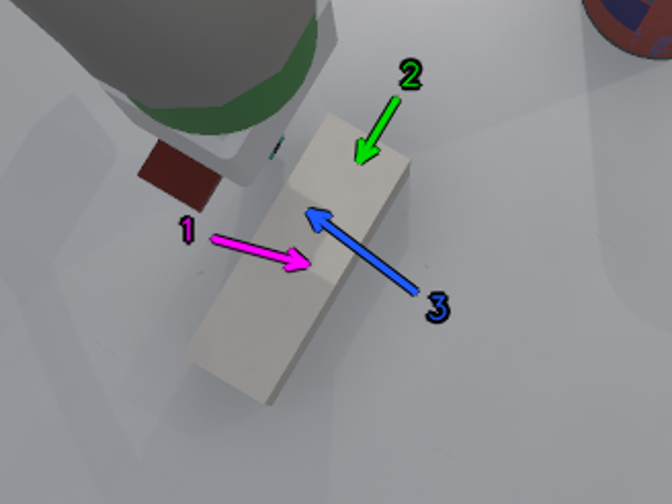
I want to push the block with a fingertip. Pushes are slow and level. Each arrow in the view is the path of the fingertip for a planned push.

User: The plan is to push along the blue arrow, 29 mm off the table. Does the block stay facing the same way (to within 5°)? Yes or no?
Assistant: No
